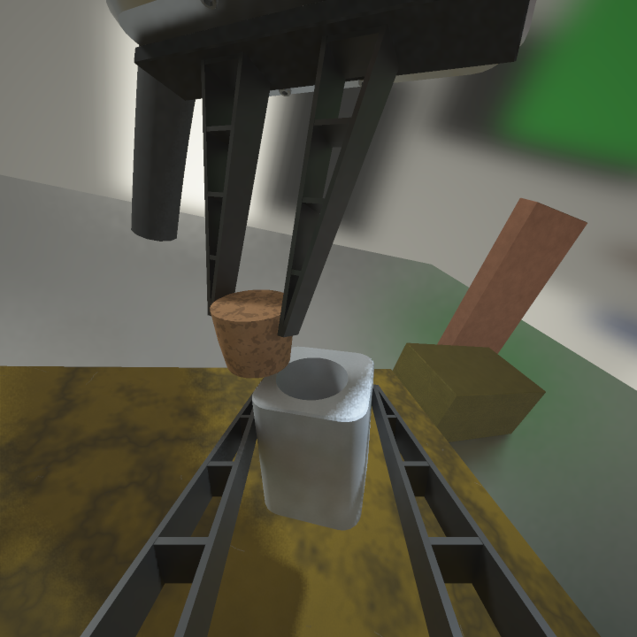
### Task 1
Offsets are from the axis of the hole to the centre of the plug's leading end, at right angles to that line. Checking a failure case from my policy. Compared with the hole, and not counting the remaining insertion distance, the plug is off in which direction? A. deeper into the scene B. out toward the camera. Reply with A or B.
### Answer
A
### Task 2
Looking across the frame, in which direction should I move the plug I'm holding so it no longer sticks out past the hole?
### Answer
To the right.
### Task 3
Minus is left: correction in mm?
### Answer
19.5 mm
